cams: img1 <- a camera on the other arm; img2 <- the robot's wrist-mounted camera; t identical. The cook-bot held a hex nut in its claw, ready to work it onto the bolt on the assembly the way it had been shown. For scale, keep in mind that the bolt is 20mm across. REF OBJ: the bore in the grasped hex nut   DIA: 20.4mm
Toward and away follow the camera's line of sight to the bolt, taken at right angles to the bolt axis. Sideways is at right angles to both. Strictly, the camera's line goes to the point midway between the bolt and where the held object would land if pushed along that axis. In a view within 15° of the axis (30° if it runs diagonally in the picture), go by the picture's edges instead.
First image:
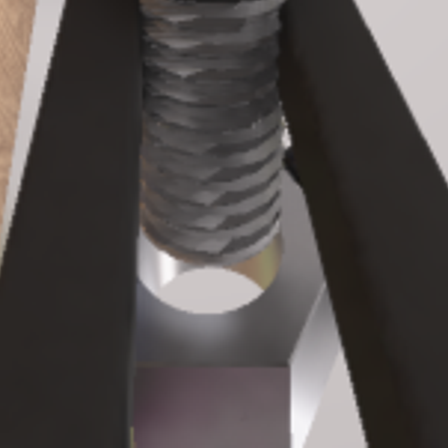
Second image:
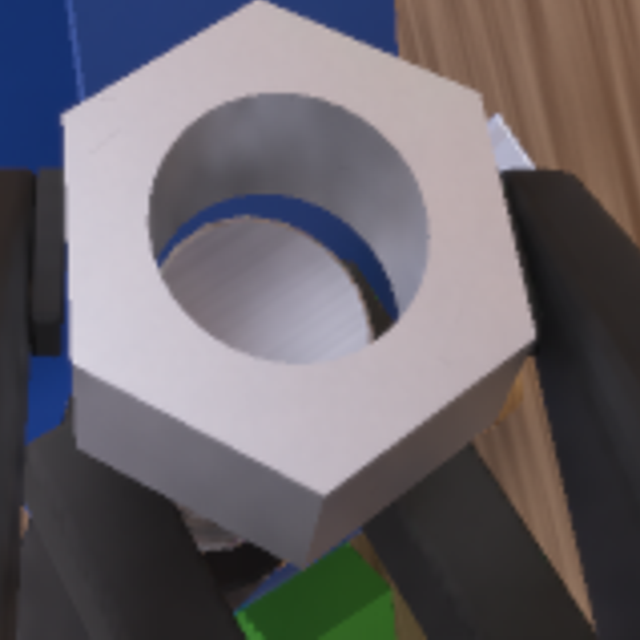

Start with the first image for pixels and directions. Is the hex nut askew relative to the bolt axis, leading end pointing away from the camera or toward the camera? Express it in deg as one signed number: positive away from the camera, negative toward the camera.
-8

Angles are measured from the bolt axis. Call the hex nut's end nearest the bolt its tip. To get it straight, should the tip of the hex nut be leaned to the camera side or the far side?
Lean it 8° to the far side.

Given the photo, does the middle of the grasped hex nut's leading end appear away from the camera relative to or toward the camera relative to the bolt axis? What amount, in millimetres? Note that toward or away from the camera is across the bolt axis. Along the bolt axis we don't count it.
0.0 mm

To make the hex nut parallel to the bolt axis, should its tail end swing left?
Yes
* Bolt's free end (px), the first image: (207, 211)
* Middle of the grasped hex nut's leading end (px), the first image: (206, 238)
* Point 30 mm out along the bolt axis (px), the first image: (205, 407)
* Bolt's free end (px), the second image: (260, 331)
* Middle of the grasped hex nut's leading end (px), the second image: (271, 314)
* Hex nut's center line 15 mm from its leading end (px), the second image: (285, 232)
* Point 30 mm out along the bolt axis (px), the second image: (342, 193)
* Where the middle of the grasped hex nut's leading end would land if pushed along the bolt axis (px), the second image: (262, 330)
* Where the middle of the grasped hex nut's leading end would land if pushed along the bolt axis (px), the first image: (206, 211)

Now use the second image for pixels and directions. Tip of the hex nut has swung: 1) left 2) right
2
